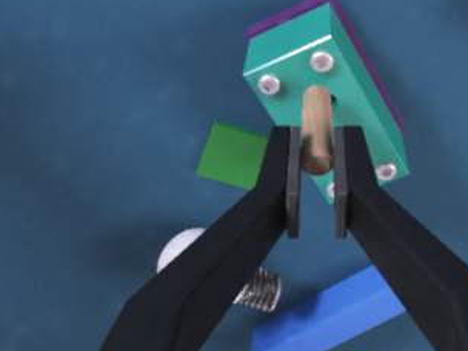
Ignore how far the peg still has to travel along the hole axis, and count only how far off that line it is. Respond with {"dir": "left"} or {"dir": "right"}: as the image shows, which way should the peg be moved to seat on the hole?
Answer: {"dir": "right"}
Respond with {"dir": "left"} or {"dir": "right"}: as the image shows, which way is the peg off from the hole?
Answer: {"dir": "left"}
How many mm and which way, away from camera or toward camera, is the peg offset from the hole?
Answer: 5.8 mm toward the camera.
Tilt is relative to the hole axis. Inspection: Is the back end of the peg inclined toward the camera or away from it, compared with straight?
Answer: The back end is inclined 2.6° toward the camera.
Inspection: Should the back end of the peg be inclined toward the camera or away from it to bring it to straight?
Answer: The back end should be inclined 2.6° away from the camera.
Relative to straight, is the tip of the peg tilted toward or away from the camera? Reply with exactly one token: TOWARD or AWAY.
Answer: AWAY
